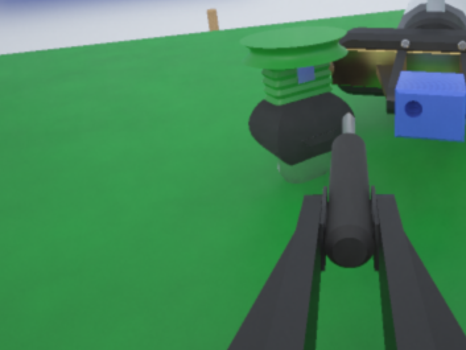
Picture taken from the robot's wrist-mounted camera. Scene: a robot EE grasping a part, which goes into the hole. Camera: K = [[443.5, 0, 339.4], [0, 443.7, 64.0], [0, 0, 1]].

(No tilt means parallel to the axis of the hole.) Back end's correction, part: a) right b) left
b
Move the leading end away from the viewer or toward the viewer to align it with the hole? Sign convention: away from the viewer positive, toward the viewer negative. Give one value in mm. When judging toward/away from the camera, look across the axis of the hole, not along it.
-11.6
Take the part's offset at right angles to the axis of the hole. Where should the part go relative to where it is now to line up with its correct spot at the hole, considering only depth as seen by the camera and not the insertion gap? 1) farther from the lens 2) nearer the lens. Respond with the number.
2
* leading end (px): [348, 113]
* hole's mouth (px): [413, 109]
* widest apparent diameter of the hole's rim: 18 px
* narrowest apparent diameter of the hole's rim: 17 px
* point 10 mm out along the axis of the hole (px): [412, 117]
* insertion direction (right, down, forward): [0.21, -0.24, 0.95]
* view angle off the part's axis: 21°
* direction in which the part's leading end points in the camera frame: [0.02, -0.25, 0.97]
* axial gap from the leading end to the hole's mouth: 2.0 mm
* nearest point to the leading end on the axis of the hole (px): [413, 110]
